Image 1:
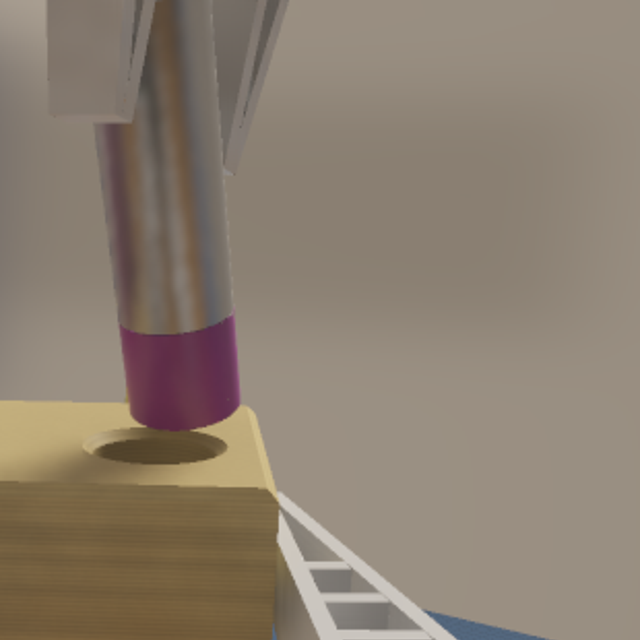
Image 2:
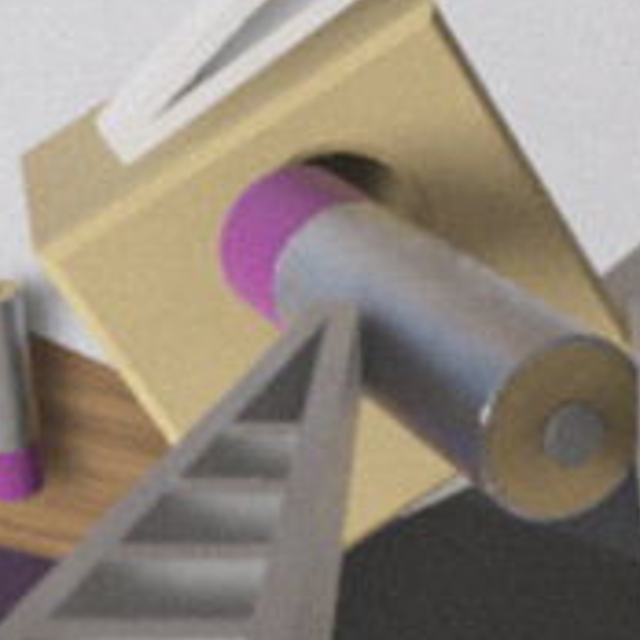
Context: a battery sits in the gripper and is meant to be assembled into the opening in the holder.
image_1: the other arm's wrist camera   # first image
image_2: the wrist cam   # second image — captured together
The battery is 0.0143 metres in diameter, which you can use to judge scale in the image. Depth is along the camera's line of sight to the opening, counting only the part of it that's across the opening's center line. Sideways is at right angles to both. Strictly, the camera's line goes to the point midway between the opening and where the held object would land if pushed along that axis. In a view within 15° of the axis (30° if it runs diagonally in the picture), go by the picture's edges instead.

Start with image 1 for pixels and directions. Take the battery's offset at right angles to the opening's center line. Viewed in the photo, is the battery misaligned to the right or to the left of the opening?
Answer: Right
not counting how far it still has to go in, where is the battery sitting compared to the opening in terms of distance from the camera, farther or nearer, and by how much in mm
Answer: farther, 4.0 mm
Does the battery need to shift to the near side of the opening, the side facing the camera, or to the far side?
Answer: near
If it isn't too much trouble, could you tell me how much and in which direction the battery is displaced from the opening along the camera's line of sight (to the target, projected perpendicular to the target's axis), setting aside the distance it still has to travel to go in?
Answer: 4.0 mm away from the camera
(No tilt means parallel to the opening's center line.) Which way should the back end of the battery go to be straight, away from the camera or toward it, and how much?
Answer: Away from the camera, 13 degrees.
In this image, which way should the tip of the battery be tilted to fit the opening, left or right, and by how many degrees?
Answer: Left, 7 degrees
